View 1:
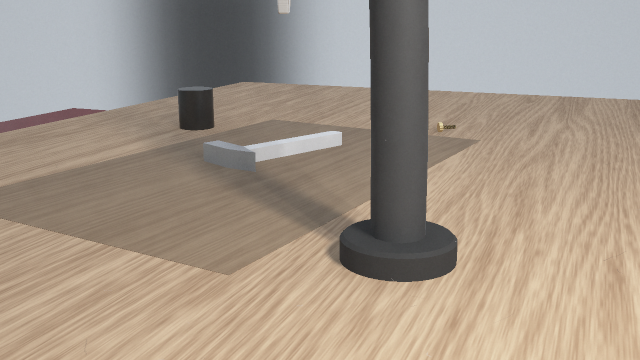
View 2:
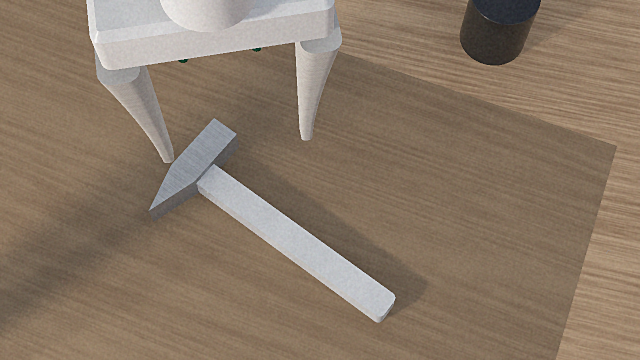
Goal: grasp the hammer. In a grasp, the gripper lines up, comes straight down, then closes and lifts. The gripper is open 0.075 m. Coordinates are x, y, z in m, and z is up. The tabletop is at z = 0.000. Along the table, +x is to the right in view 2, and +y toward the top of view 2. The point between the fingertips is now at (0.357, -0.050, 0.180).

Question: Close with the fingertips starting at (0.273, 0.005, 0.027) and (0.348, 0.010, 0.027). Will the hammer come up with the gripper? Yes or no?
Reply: No
